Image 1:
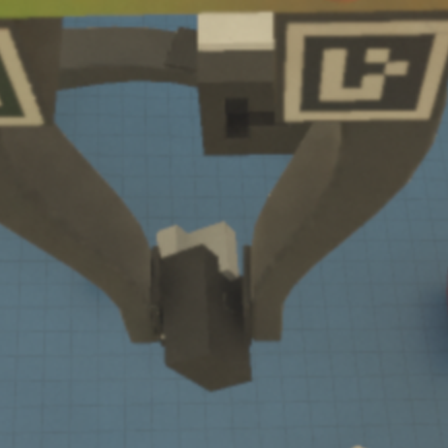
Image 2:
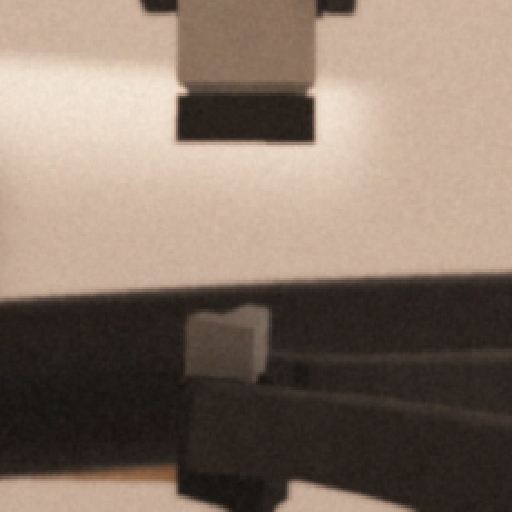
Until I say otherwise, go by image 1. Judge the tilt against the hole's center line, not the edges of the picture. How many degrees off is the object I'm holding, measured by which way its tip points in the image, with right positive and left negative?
-4°
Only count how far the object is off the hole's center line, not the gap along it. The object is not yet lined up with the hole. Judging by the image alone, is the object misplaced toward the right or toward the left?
Toward the left
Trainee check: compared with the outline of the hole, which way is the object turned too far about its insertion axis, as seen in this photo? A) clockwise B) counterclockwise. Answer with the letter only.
B
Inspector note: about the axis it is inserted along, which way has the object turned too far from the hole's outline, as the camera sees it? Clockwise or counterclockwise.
counterclockwise
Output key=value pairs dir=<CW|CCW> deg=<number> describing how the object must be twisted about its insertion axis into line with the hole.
dir=CW deg=27
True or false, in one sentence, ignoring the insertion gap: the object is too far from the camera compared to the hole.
True, it is too far from the camera.
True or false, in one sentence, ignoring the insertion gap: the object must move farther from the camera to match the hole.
False, it must not move farther from the camera.
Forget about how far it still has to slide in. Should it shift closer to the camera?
Yes
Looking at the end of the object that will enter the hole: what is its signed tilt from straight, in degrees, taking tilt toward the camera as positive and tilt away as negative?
2°
